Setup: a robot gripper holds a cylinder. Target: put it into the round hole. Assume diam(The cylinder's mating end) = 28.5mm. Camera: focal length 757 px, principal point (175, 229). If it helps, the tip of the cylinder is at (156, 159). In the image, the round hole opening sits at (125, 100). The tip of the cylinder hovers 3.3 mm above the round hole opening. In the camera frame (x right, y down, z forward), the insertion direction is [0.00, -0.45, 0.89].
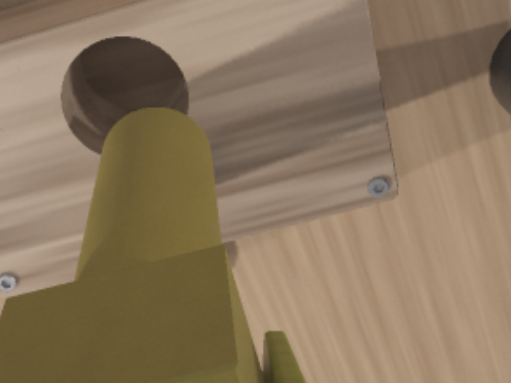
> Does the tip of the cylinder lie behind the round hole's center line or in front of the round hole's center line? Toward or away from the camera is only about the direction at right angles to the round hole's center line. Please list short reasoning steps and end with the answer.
Tip at (156, 159), round hole at (125, 100)
Gap along the axis ≈ 3.3 mm
Pushed straight in, it lands at (157, 154)
Its miss has a component of 49.5 px away from the viewer
Scale that way ≈ 3.68 px/mm
Offset = 49.5 / 3.68 = 13.5 mm
Final answer: behind

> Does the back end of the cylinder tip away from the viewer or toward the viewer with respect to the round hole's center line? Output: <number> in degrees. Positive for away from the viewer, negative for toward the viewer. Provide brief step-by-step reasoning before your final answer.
Tip at (156, 159)
50 mm back along its center line: (151, 258)
If it were straight, that would be at (151, 251)
The difference has a component of 7.0 px away from the viewer
At about 4.39 px/mm, that's 7.0 / 4.39 = 1.6 mm
Its back end leans asin(1.6 / 50) = 2° that way, so its tip points toward the viewer
Final answer: 2

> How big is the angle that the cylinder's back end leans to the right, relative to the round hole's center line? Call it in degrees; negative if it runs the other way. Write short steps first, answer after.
Tip at (156, 159)
50 mm back along its center line: (151, 258)
If it were straight, that would be at (151, 251)
The difference has a component of 1.4 px to the right
At about 4.99 px/mm, that's 1.4 / 4.99 = 0.3 mm
Its back end leans asin(0.3 / 50) = 0° that way
Final answer: 0

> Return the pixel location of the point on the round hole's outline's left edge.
(61, 92)

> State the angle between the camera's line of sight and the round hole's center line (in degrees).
18°

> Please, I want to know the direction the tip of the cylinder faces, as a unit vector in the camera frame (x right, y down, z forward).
[0.00, -0.48, 0.88]
